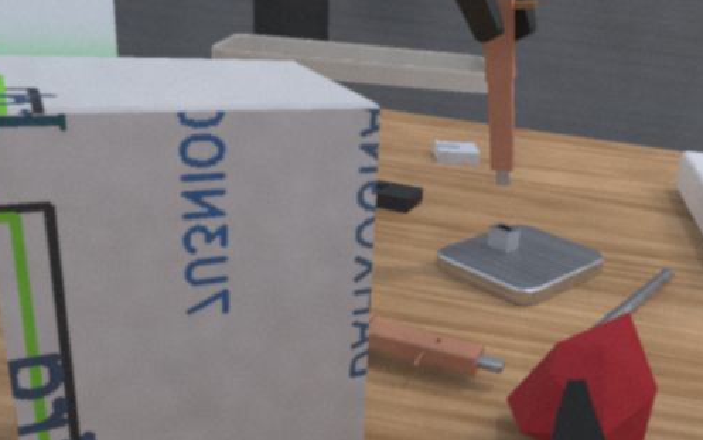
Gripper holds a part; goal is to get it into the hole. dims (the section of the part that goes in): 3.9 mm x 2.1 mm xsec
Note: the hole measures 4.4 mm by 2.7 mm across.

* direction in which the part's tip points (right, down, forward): [0.03, 0.86, 0.50]

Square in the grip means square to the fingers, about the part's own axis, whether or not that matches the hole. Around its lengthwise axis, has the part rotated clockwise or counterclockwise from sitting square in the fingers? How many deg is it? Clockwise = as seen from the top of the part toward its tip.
Unclear from this view: somewhere between 14° counterclockwise and 64° counterclockwise. I'd look again from closer, or from another side.

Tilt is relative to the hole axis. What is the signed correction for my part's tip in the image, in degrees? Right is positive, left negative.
-7°

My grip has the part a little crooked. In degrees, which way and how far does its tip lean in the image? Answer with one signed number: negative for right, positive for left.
-7°

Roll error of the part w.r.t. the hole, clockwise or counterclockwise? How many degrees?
Can't tell exactly from this view: somewhere between 6° counterclockwise and 56° counterclockwise. A closer look or another angle would help.

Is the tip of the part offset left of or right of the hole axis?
left

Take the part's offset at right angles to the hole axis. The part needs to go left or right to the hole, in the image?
Right
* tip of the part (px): [503, 184]

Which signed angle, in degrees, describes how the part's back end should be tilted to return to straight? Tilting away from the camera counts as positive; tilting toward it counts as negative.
+10°

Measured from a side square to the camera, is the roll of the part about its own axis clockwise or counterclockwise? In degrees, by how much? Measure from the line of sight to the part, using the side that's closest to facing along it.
Hard to tell from this view: probably between 29° clockwise and 21° counterclockwise. I'd look again from closer, or from another side.
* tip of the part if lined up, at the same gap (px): [510, 184]
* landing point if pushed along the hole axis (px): [498, 227]

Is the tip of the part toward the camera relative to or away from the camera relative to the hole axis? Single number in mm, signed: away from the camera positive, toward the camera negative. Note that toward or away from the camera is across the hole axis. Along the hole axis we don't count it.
-1

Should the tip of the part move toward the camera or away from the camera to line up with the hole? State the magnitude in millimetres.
away, 1 mm
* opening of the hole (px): [505, 227]
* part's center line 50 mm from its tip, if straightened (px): [523, 6]
